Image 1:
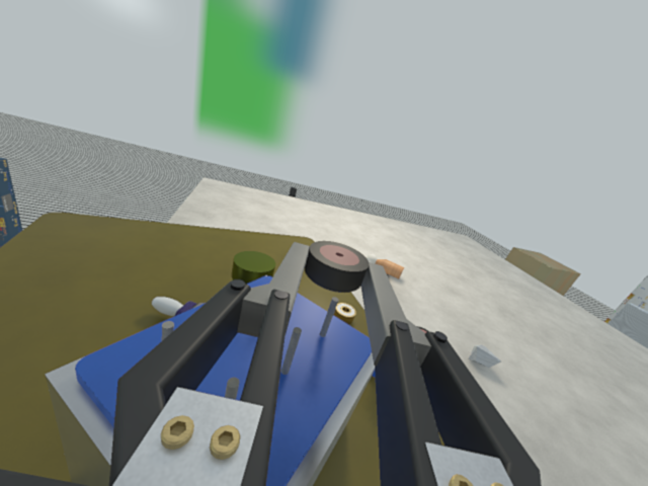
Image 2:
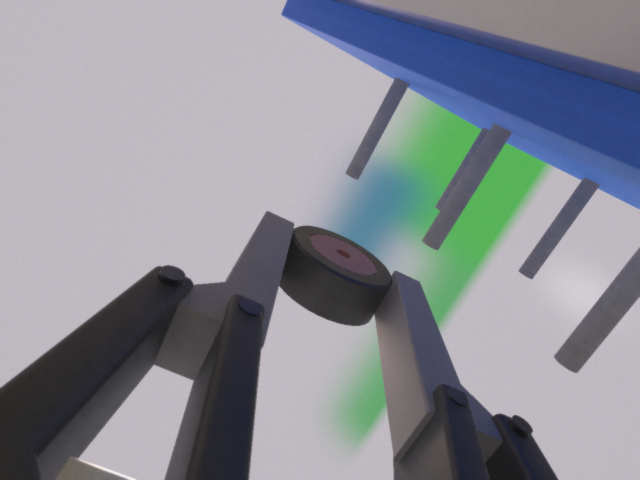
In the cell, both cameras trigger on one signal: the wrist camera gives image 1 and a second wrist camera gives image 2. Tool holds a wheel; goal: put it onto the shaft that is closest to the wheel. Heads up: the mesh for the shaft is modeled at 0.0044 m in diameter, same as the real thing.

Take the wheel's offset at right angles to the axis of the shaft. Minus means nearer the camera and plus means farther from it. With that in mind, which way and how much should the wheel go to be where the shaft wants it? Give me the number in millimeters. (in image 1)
+9.4 mm
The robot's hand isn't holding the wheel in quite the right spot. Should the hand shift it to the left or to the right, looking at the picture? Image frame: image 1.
It should shift it to the right.
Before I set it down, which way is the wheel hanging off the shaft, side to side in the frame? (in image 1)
Left
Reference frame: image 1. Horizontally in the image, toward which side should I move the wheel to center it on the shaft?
The right.
